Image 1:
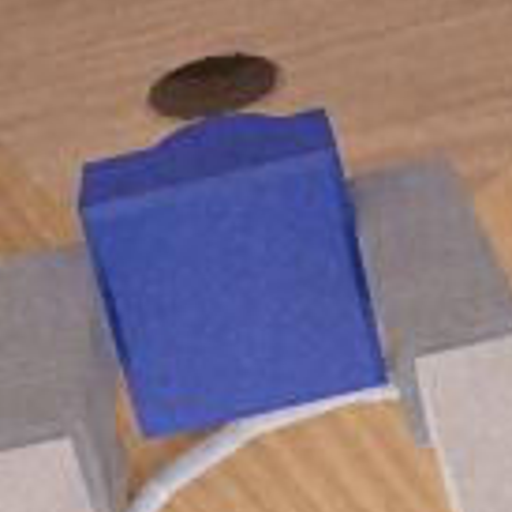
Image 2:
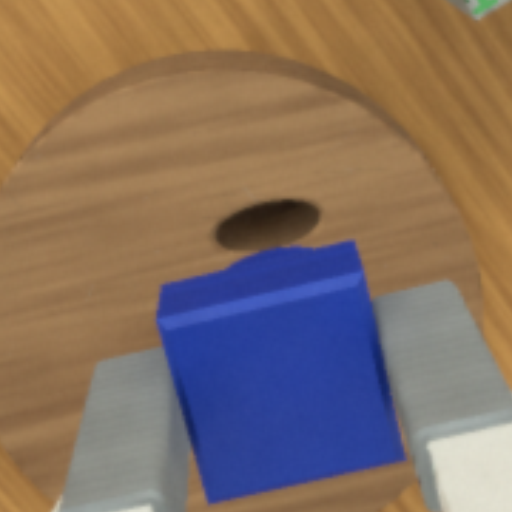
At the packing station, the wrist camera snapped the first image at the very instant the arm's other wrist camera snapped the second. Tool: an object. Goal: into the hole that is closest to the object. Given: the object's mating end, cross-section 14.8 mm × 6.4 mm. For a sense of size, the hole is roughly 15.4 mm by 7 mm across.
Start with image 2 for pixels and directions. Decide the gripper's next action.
It's lined up and straight, so push it straight in.
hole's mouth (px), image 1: (213, 88)
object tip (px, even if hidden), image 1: (219, 144)
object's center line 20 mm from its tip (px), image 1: (227, 212)
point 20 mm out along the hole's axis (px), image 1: (218, 141)
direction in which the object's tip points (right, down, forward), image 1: [-0.02, -0.34, 0.94]
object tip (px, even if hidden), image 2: (272, 271)
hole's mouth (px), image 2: (267, 227)
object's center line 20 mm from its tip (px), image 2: (277, 324)
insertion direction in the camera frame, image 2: [-0.01, -0.34, 0.94]
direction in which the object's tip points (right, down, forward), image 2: [-0.01, -0.33, 0.94]
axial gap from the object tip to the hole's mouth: 20.7 mm
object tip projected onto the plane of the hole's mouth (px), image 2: (267, 227)
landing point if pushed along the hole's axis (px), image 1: (213, 88)
